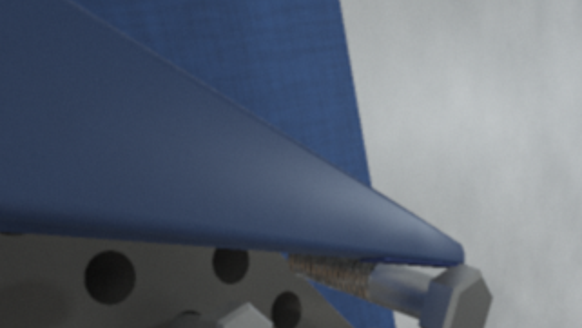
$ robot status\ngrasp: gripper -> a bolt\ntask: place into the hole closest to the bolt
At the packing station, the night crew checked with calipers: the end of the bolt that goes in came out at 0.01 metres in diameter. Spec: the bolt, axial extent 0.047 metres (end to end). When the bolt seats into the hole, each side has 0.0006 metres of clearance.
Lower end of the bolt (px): (302, 254)
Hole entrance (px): (231, 261)
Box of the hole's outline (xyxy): [212, 238, 249, 284]
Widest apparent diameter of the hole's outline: 46 px
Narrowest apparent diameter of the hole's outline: 37 px
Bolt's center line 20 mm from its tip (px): (369, 278)
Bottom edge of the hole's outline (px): (229, 284)
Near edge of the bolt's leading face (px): (287, 252)
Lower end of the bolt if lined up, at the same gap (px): (301, 267)
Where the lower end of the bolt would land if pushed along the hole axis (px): (232, 249)
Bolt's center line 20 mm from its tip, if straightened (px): (373, 259)
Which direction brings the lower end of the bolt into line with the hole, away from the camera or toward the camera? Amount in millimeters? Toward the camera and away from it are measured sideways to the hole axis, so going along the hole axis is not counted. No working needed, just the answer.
0.2 mm toward
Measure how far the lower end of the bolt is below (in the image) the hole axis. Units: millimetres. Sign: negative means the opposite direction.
-2.9
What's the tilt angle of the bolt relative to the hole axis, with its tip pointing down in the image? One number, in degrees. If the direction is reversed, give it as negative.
-12
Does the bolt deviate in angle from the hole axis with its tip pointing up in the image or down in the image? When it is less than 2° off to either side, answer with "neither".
Up
